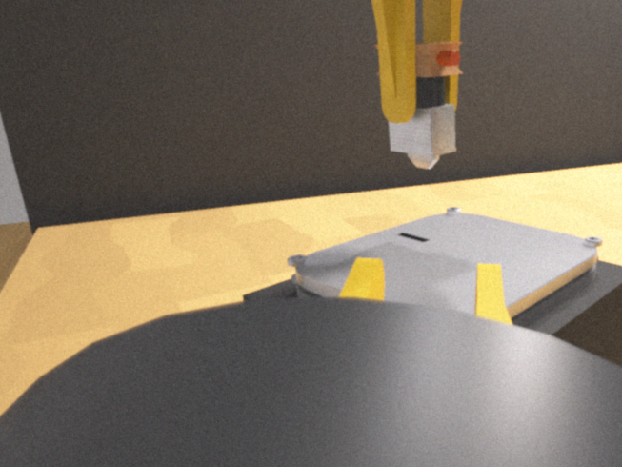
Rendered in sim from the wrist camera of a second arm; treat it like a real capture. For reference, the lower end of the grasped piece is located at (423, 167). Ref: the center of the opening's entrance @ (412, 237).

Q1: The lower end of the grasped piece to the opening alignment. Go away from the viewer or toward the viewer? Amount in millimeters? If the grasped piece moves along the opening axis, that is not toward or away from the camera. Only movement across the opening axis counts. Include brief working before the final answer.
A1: Lower end at (423, 167), opening at (412, 237)
Gap along the axis ≈ 26.0 mm
Pushed straight in, it lands at (424, 234)
Its miss has a component of 3.1 px away from the viewer
Scale that way ≈ 0.8 px/mm
Offset = 3.1 / 0.8 = 3.9 mm
Answer: toward, 3.9 mm
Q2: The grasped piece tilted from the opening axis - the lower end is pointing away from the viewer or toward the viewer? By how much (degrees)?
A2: away, 2°
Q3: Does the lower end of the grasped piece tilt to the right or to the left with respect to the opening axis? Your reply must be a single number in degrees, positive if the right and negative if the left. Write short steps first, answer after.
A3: Lower end at (423, 167)
30 mm back along its center line: (419, 83)
If it were straight, that would be at (422, 83)
The difference has a component of 3.5 px to the left
At about 2.84 px/mm, that's 3.5 / 2.84 = 1.2 mm
Its rear end leans asin(1.2 / 30) = 2° that way, so its lower end points to the right
Answer: 2
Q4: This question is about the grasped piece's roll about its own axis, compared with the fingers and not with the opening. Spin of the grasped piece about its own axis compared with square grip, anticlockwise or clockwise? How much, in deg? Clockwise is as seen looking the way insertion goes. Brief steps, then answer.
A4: Across its lower end, its midline runs from (417, 166) to (429, 168)
Square in the fingers, that would run from (417, 166) to (429, 168)
So it's rolled about 0°
Answer: 0°
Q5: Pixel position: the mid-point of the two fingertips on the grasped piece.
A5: (420, 120)
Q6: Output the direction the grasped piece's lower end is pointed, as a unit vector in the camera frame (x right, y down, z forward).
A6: [0.03, 0.92, 0.38]
